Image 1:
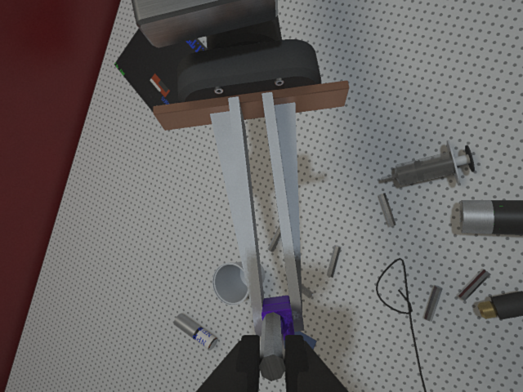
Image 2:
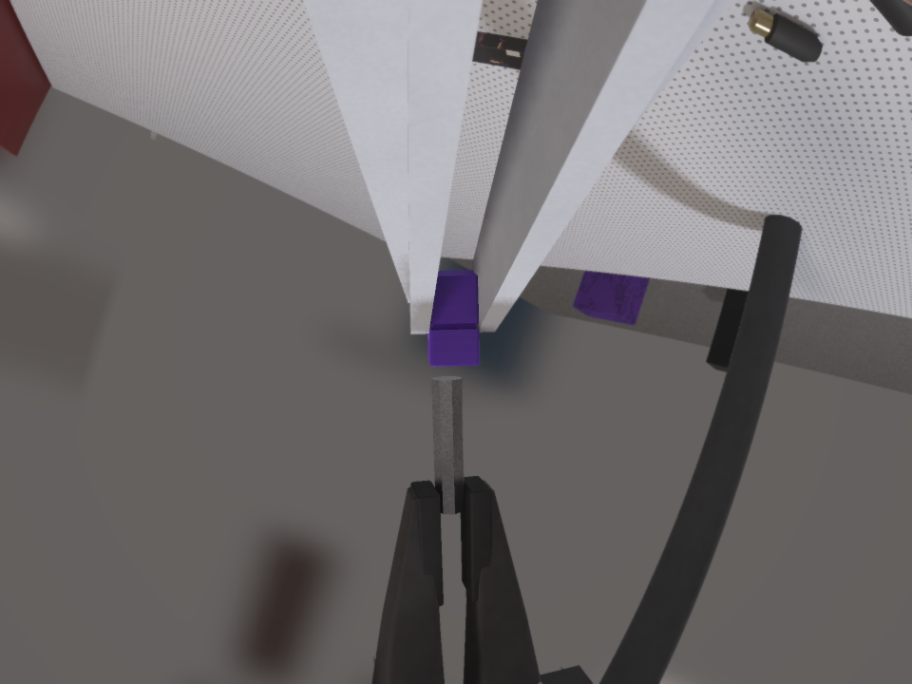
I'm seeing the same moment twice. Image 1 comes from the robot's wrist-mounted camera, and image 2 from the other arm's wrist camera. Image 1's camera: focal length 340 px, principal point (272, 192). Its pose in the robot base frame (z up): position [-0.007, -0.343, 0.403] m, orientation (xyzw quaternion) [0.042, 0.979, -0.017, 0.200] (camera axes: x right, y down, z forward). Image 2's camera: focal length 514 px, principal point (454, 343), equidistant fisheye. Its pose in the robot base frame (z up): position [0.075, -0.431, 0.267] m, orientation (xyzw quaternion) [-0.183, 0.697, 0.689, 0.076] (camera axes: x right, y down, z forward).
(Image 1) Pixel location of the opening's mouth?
(278, 325)

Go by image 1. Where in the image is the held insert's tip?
(272, 322)

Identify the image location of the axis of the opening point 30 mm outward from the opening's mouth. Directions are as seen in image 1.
(278, 355)

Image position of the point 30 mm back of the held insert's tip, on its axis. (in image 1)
(272, 356)

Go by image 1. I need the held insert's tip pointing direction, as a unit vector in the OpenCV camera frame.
[0.00, 0.00, 1.00]

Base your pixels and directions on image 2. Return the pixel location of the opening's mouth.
(453, 364)

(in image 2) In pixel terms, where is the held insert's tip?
(446, 378)

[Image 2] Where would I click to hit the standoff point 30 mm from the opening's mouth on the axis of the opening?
(456, 471)

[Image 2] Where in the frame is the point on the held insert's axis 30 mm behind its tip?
(449, 484)

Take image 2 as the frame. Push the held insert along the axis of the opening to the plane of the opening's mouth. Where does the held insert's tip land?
(446, 365)

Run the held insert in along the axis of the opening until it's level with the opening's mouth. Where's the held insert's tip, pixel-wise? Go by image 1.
(272, 319)

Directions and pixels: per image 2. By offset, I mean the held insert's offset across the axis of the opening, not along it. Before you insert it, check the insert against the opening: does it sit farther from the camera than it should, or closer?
Closer

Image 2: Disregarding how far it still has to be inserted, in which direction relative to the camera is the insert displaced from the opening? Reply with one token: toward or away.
toward

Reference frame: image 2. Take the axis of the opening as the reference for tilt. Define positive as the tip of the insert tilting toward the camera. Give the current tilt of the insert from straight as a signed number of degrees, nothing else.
3

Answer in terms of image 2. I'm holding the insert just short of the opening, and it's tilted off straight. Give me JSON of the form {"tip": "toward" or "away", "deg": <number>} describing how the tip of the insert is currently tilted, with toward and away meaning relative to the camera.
{"tip": "toward", "deg": 3}

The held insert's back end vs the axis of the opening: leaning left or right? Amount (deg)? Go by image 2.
0°

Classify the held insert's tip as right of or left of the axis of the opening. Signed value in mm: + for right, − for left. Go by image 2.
-2

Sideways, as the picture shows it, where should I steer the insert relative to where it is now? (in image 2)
Further right
